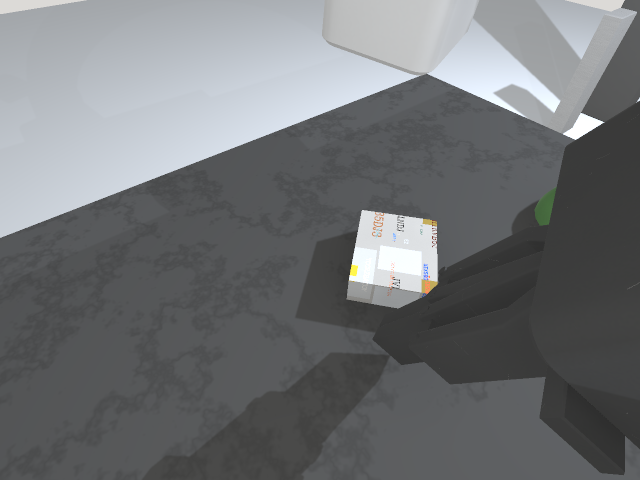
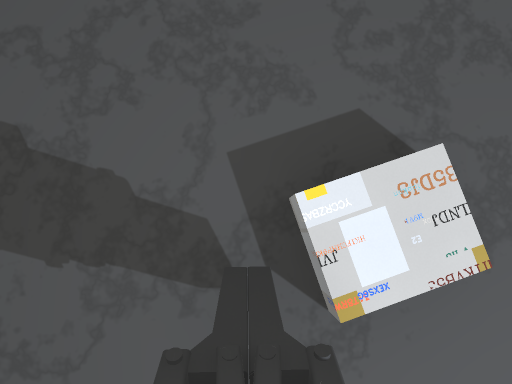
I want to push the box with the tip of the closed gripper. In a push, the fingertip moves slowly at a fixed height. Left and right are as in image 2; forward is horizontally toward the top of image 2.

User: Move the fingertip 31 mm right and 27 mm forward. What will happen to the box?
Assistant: It slides, and turns clockwise by about 15° (seen from above).
